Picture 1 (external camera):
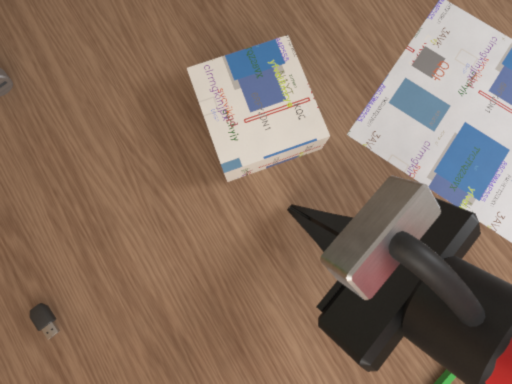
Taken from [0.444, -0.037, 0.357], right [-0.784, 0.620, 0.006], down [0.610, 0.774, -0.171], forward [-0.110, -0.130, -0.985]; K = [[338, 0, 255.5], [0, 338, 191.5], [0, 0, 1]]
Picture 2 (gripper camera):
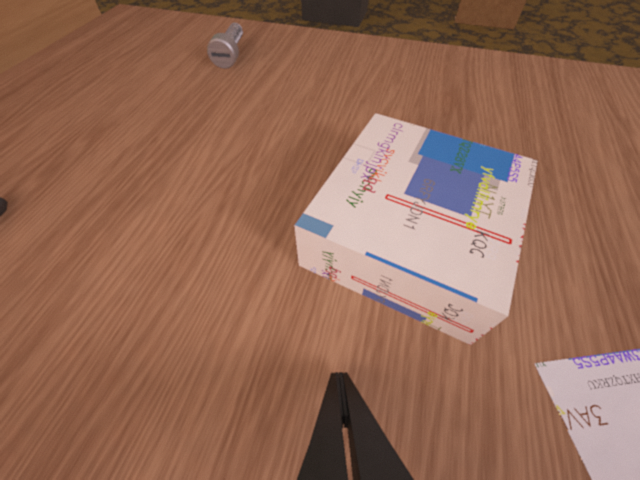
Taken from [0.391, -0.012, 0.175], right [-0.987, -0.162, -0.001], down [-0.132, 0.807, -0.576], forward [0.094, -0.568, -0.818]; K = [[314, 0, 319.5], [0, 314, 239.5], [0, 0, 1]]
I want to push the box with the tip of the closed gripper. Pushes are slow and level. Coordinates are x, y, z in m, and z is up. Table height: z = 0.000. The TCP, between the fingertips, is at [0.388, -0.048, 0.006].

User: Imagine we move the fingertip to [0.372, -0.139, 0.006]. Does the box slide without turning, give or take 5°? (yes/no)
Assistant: no
